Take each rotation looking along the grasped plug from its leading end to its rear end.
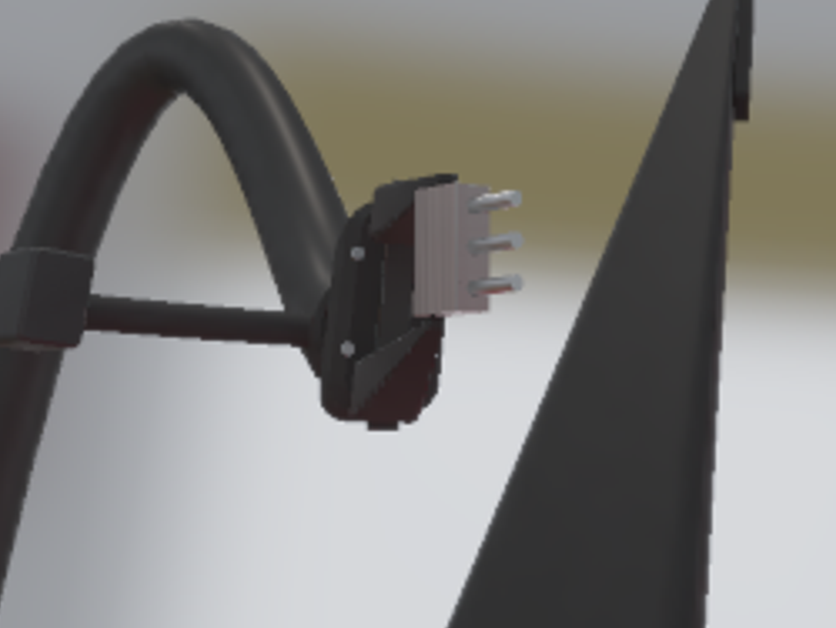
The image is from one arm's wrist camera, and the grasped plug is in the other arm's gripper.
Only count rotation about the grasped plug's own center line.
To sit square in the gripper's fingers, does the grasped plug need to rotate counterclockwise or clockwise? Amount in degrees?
clockwise, 7°
